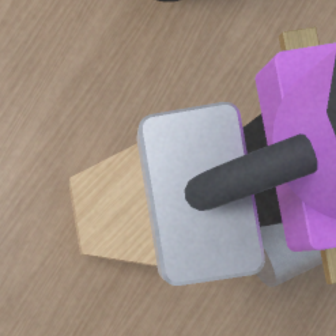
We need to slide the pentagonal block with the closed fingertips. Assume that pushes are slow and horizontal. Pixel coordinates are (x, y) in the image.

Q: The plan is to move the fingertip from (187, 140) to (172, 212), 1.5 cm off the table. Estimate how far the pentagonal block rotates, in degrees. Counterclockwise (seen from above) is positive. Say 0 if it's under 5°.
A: -36

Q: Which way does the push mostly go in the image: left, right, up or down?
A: down
